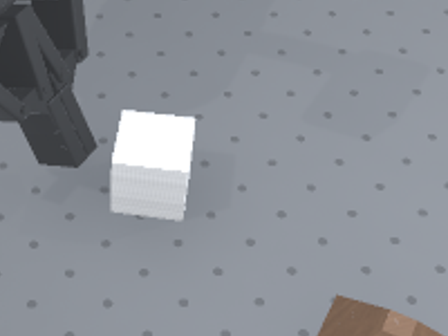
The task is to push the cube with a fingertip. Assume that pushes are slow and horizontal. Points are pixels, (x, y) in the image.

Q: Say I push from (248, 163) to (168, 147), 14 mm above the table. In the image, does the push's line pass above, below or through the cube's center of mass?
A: Above it

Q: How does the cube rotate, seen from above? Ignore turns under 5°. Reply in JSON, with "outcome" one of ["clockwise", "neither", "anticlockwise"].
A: {"outcome": "anticlockwise"}
